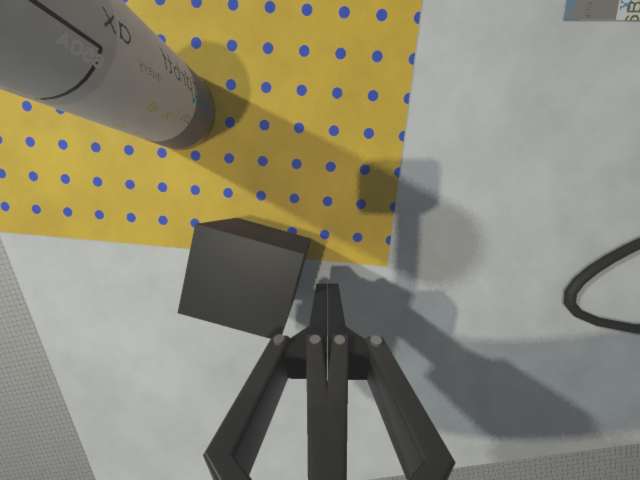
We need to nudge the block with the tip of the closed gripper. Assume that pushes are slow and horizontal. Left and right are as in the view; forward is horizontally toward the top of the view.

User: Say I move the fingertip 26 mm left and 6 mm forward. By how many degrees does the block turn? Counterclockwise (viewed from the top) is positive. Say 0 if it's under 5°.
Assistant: 0

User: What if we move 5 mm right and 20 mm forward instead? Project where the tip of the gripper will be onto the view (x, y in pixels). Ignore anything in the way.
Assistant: [335, 263]

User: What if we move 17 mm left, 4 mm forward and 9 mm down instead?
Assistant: [299, 283]

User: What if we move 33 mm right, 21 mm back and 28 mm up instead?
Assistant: [394, 358]
